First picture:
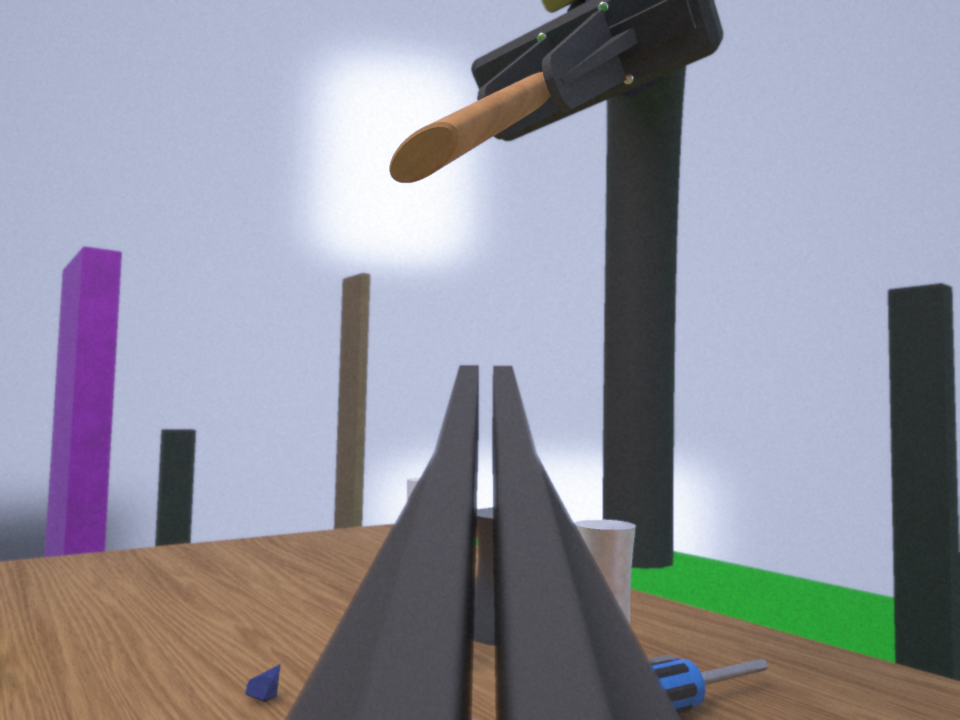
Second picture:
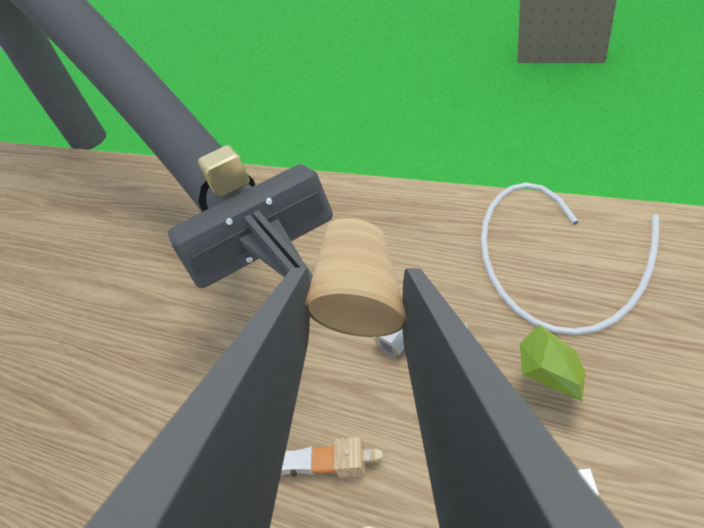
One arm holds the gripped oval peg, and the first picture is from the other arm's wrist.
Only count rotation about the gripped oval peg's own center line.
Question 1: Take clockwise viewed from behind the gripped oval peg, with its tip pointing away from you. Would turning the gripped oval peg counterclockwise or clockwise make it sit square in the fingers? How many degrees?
Counterclockwise, 11°
